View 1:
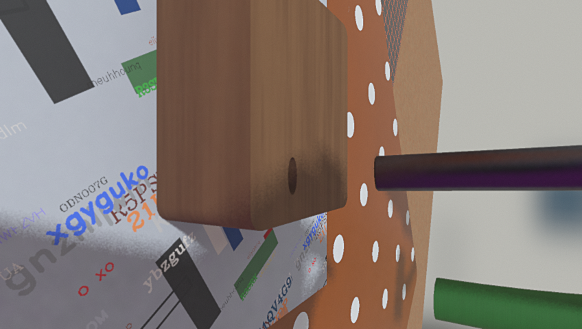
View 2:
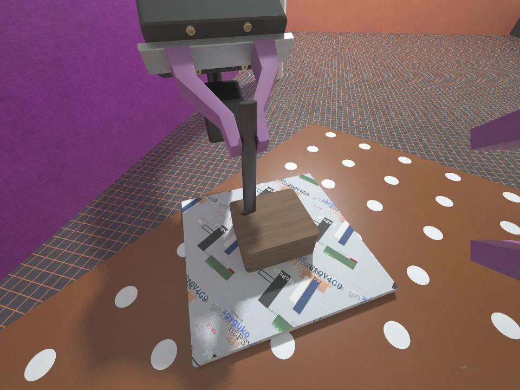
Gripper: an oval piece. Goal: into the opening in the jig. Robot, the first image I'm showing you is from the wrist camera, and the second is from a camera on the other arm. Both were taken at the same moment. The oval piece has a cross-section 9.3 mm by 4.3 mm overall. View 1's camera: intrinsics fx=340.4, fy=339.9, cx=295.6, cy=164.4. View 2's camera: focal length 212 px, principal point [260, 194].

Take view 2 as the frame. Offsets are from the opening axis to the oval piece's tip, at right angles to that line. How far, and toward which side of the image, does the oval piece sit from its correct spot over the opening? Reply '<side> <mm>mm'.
right 3.3mm
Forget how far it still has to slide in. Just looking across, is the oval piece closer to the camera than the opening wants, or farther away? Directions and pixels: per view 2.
closer
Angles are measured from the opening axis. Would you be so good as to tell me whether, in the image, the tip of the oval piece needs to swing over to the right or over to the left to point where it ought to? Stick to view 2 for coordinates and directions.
It needs to swing 2° over to the right.
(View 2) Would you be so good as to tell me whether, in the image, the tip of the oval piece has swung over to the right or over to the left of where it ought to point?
It has swung 2° over to the left.
